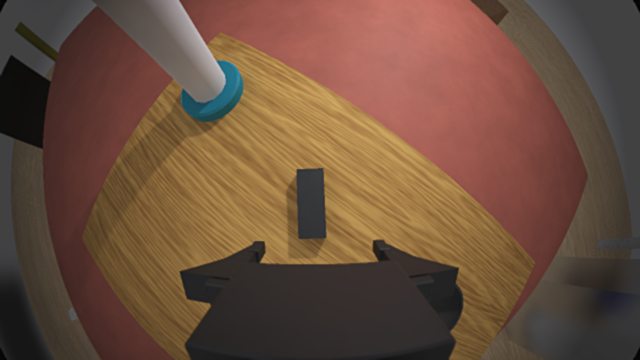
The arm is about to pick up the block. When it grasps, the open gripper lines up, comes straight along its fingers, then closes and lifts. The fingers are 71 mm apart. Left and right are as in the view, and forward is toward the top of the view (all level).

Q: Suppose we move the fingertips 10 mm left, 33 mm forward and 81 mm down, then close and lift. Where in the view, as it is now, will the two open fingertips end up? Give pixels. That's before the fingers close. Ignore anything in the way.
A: (275, 205) and (344, 204)

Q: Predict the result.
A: The fingers miss it, and close on air.

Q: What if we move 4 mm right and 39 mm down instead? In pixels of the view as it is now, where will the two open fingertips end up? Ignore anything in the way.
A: (281, 241) and (366, 240)

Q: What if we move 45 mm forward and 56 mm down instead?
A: (280, 190) and (357, 189)

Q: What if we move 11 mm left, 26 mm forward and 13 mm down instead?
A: (255, 209) and (352, 208)

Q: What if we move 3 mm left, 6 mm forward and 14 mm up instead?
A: (256, 239) and (373, 238)
